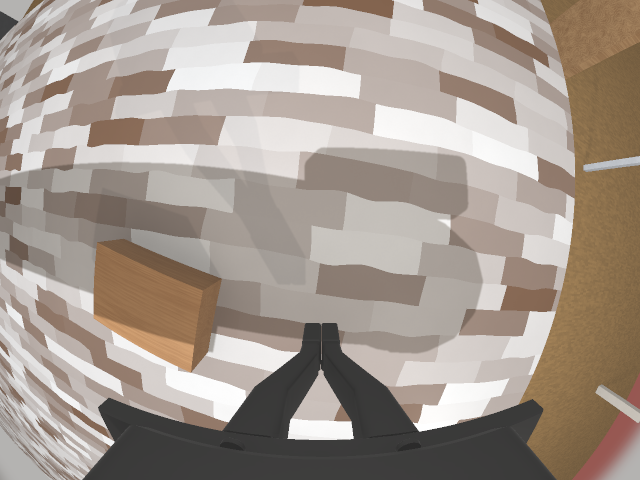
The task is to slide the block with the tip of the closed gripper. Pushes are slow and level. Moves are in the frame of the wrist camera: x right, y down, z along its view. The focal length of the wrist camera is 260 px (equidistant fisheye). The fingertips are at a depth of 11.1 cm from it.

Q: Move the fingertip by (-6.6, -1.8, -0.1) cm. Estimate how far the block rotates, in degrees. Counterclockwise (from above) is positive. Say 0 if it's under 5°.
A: 14

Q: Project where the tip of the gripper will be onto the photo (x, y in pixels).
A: (182, 293)

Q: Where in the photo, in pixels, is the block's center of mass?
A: (150, 301)
